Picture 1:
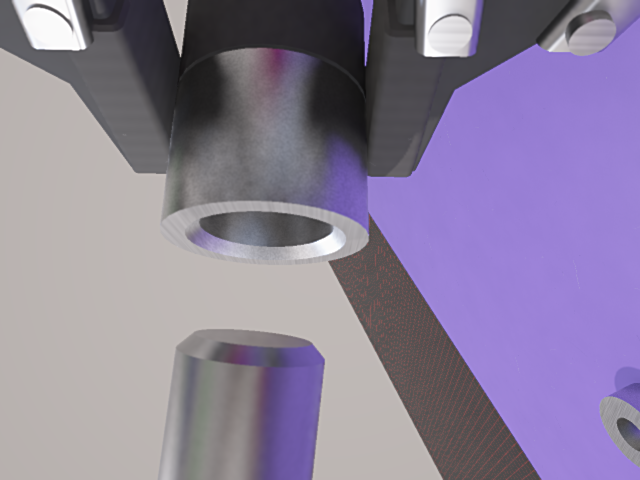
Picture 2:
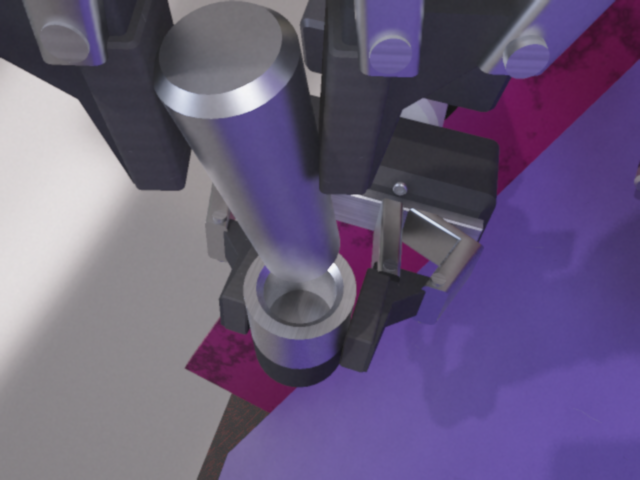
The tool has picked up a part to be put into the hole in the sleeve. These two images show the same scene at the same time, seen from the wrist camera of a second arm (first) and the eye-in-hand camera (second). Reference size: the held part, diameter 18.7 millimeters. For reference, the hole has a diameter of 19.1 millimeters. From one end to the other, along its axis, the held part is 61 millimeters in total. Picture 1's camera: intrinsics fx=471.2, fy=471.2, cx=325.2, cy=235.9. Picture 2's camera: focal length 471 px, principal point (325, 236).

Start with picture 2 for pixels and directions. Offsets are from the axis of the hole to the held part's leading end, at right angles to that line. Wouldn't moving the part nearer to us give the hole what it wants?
Yes

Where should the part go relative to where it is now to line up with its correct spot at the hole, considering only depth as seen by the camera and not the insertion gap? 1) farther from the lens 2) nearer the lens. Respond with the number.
2

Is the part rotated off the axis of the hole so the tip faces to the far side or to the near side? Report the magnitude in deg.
Far side, 10°

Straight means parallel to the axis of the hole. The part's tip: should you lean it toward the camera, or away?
toward

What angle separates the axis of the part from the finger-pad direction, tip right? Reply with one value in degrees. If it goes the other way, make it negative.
10

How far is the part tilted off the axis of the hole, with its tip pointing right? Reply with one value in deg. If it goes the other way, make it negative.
9
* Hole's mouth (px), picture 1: (266, 239)
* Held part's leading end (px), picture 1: (253, 337)
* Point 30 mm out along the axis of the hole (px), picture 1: (255, 472)
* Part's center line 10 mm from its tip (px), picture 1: (244, 417)
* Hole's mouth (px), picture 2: (300, 286)
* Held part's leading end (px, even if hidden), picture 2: (301, 247)
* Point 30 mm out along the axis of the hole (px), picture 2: (300, 216)
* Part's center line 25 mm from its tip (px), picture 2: (280, 195)
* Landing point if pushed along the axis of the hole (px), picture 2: (301, 276)
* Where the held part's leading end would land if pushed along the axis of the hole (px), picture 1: (259, 233)

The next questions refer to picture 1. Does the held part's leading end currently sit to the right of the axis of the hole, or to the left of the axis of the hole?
Left

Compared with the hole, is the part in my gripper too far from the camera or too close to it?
It's too close to the camera.

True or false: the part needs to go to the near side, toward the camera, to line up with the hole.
False
